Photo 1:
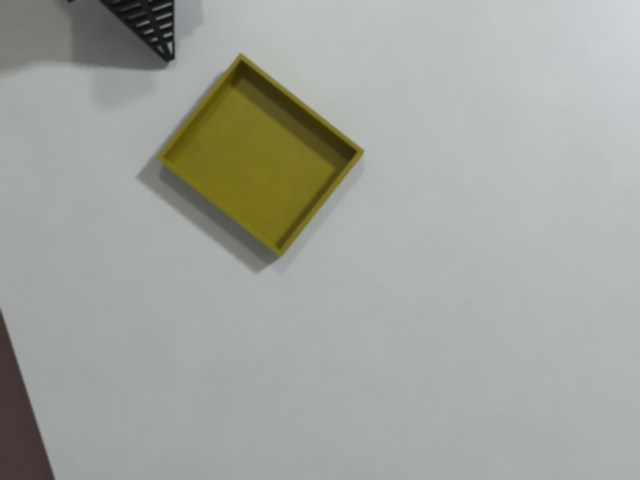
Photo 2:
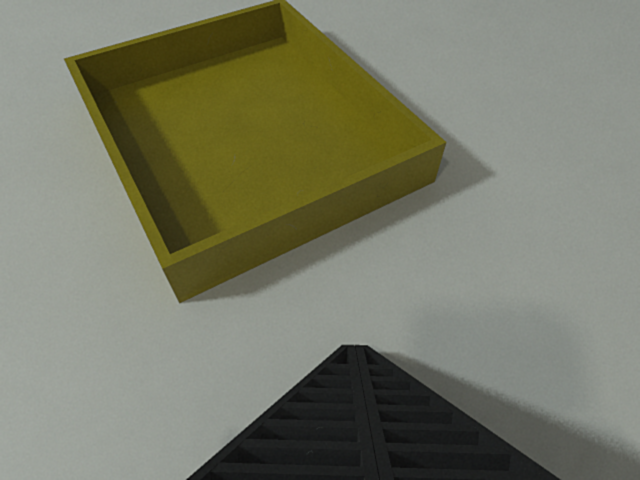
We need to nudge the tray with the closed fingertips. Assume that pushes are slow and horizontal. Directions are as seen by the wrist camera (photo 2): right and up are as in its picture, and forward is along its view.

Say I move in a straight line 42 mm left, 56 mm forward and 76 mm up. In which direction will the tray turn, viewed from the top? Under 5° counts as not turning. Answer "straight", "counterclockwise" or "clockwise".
straight
